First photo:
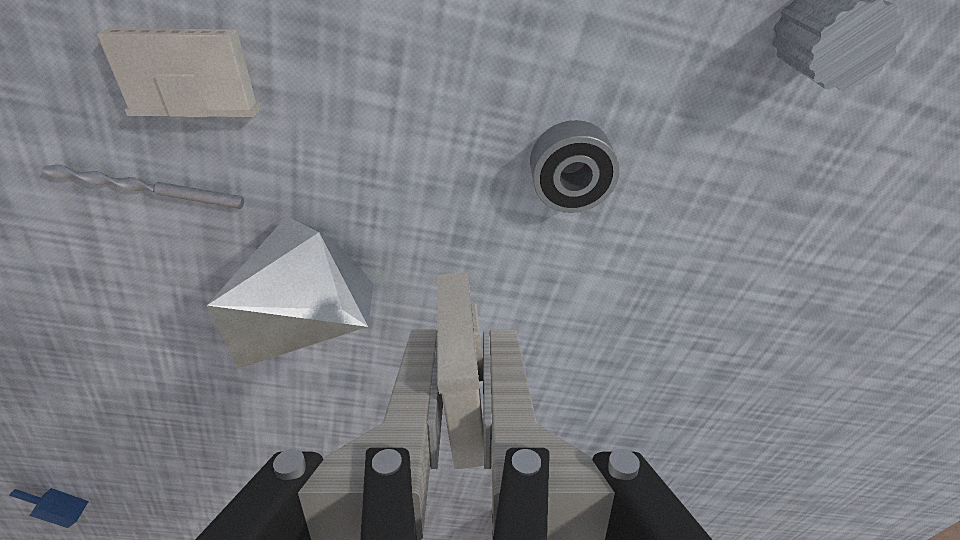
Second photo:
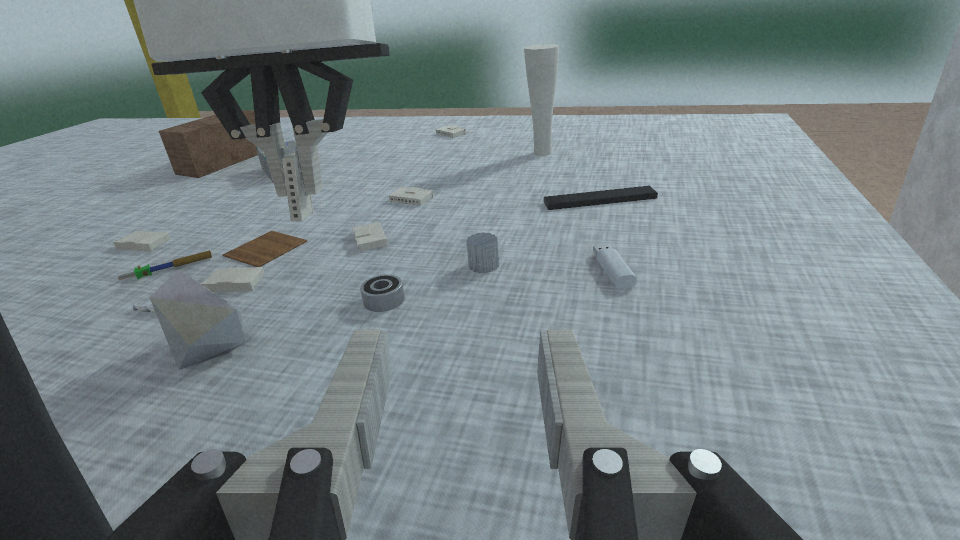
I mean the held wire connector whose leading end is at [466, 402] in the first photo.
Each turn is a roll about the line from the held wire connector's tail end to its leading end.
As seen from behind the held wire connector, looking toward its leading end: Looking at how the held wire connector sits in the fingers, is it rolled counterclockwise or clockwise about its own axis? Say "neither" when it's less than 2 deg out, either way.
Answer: Counterclockwise
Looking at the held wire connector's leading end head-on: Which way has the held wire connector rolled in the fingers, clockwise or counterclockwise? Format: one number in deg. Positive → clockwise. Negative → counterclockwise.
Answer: 4.1
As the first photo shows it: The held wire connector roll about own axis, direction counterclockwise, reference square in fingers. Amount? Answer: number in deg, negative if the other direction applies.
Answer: 4.1
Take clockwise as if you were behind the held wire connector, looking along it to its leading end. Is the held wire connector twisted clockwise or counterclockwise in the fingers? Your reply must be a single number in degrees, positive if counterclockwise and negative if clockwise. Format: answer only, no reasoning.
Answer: 4.1
